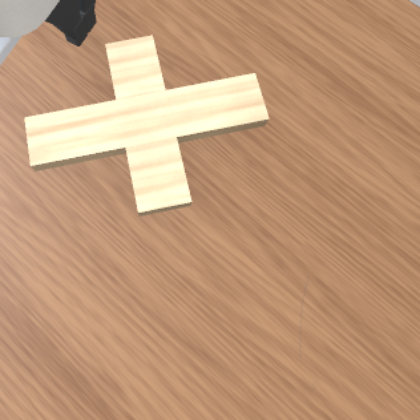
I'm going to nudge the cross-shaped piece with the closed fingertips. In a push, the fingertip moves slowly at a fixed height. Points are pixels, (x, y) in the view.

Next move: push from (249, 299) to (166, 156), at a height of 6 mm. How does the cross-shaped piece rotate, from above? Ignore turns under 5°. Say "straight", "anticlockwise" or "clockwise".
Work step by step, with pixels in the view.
In the view, it goes mostly up.
The center of mass is at (146, 121).
The push's line passes through the center of mass.
Pushing up, through the center of mass, slides it with almost no turn.
Answer: straight
